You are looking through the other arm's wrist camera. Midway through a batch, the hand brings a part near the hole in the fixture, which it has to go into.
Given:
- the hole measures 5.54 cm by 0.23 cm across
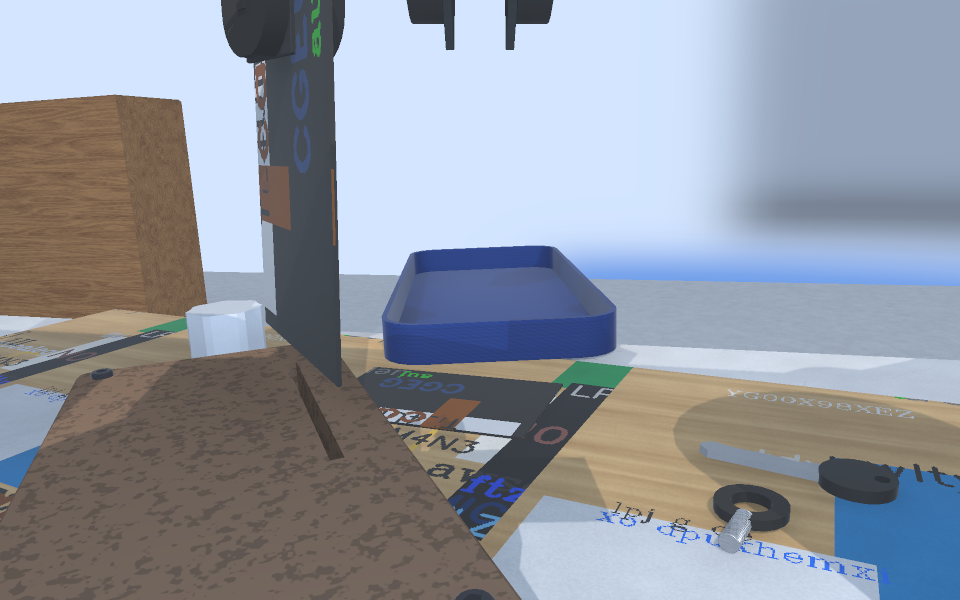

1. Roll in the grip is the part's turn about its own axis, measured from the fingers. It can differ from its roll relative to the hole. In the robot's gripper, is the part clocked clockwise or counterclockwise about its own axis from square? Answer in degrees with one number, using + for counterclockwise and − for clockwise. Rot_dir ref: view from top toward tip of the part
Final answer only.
-13

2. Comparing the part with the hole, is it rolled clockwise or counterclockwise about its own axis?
Counterclockwise

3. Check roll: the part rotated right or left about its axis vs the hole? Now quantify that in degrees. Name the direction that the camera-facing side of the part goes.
Right, 7 deg

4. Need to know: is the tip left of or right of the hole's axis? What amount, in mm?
Left, 1.3 mm

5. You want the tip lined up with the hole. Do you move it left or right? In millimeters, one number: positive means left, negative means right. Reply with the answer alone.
-1.3

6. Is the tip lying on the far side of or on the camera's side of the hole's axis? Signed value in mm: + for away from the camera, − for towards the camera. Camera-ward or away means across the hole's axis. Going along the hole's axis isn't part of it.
15.1

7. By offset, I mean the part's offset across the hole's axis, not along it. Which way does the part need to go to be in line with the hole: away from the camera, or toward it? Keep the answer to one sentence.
It needs to go toward the camera.

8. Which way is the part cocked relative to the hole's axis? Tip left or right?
Left

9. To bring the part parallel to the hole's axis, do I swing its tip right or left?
Right
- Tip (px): x=297, y=349
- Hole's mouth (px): x=309, y=400
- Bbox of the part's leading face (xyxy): [267, 323, 339, 385]
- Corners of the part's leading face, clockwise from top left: x=267, y=324, x=270, y=323, x=339, y=384, x=334, y=385
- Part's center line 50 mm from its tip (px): x=288, y=100
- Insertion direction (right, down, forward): [0.04, 0.98, 0.22]
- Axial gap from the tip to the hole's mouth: 6.1 mm
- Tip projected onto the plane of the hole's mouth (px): x=300, y=377
